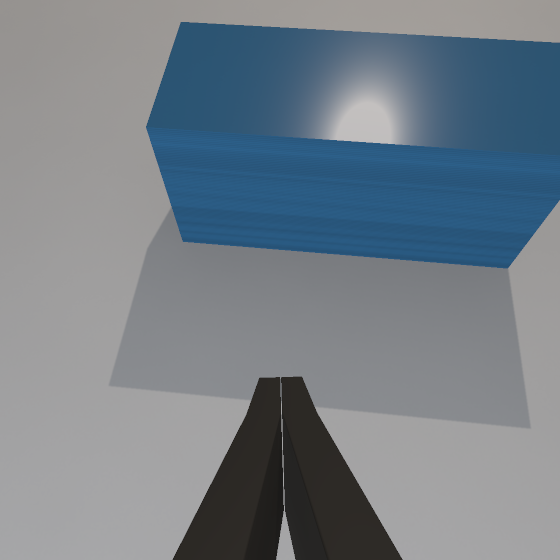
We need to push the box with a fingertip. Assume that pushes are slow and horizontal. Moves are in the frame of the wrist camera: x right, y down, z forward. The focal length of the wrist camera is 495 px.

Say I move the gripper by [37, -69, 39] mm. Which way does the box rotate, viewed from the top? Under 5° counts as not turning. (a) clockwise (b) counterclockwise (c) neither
b

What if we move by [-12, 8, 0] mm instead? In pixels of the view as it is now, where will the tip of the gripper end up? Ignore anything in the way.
[230, 454]

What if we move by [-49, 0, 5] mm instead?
[75, 415]
